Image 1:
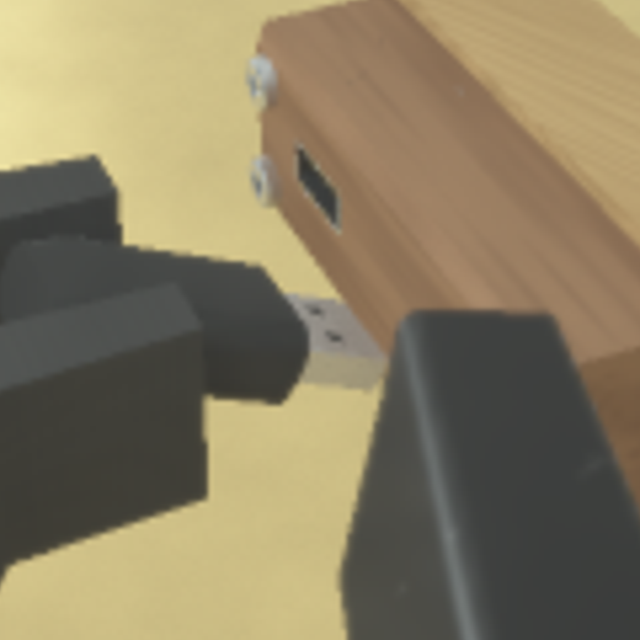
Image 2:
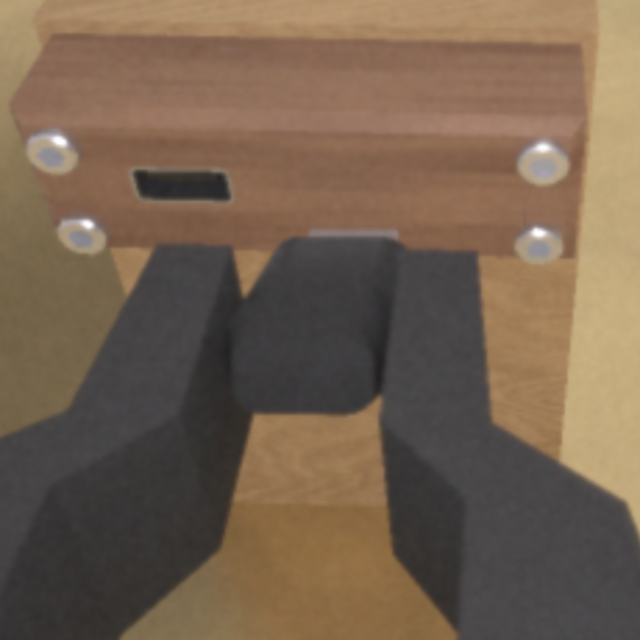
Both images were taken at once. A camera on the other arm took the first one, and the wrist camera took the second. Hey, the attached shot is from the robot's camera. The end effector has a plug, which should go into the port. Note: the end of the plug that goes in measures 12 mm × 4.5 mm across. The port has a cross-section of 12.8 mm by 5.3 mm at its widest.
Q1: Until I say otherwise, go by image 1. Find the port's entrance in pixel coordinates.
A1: [318, 186]
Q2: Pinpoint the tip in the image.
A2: [358, 345]
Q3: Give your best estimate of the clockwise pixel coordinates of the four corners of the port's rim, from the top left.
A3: [297, 142], [339, 195], [339, 232], [298, 178]
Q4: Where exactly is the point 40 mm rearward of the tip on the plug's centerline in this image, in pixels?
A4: [42, 304]
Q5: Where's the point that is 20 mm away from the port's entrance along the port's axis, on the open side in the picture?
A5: [162, 226]
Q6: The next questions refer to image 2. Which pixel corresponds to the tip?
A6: [354, 245]
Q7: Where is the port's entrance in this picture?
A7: [182, 185]
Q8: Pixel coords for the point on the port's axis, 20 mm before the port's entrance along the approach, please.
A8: [142, 292]
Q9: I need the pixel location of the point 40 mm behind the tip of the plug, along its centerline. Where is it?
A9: [306, 367]
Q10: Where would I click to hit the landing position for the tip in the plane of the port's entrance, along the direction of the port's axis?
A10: [359, 219]
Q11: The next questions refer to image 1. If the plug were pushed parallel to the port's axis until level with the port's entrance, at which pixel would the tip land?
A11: [401, 334]
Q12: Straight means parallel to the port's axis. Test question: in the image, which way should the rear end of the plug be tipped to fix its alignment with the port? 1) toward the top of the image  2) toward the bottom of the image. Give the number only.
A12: 2
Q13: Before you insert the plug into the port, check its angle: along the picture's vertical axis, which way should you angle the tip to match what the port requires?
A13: Up
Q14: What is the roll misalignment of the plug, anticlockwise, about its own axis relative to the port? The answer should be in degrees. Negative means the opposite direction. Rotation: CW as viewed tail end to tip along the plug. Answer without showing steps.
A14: 0
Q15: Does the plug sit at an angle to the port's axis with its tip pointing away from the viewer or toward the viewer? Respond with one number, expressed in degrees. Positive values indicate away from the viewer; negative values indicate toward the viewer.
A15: +18
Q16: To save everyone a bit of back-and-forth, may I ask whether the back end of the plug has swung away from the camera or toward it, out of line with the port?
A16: Toward
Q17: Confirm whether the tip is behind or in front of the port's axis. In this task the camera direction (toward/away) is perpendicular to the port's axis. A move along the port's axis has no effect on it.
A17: In front
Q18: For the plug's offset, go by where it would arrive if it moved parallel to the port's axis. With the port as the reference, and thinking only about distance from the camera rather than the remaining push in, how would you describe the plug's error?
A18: Closer to the camera than the target
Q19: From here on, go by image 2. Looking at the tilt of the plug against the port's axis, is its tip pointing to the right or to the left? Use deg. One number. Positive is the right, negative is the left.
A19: +7
